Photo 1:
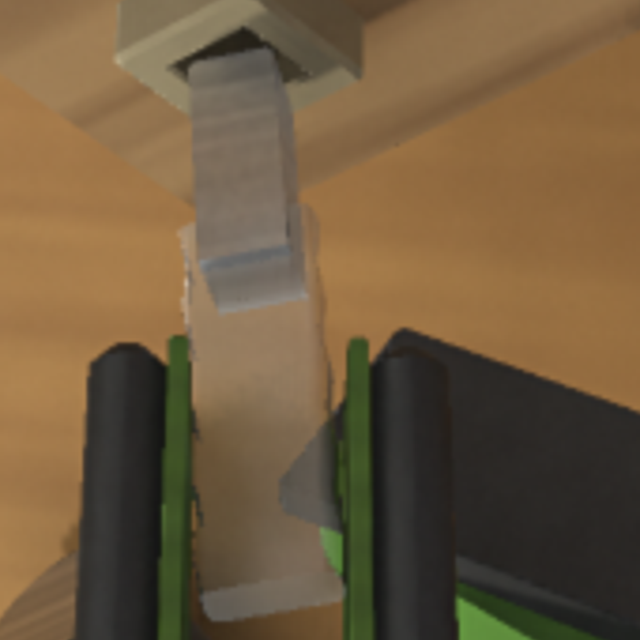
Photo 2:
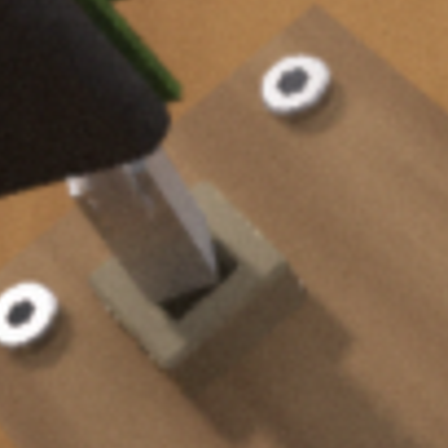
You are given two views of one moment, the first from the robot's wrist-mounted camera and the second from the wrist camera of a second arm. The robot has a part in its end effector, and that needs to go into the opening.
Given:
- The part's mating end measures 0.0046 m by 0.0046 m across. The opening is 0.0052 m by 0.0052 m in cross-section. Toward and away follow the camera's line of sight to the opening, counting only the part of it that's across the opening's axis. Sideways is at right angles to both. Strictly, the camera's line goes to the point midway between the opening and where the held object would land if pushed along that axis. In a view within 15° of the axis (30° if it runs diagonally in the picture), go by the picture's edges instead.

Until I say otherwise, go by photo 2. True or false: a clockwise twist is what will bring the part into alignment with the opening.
False

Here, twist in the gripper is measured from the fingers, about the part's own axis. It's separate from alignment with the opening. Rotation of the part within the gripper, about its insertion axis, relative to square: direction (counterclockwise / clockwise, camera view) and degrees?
counterclockwise, 14°

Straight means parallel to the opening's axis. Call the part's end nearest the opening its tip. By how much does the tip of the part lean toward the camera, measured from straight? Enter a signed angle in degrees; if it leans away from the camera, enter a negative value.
-5°

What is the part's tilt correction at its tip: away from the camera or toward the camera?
The tip needs 5° toward the camera.
